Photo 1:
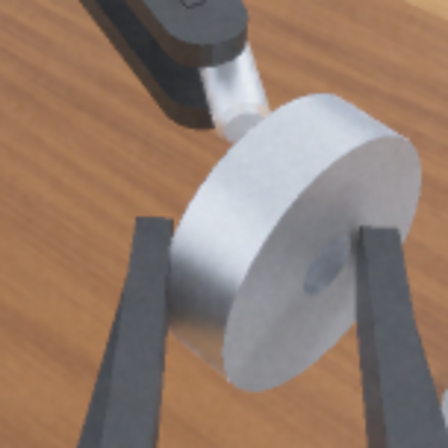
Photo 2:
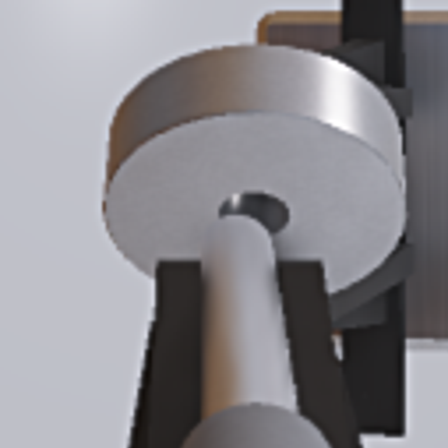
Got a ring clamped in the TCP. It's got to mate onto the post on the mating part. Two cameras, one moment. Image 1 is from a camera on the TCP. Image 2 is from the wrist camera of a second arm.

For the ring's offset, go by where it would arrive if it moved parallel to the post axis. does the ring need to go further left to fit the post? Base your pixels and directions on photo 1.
no
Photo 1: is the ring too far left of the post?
yes
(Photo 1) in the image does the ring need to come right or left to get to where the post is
right
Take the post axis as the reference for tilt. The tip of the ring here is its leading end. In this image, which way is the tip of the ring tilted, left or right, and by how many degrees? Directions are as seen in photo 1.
Left, 34 degrees
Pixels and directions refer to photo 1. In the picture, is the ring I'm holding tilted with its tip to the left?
Yes
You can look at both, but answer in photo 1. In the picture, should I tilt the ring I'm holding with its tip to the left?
No
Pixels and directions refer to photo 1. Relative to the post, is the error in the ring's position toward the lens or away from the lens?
Toward the lens
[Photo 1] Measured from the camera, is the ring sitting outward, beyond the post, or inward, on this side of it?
Inward
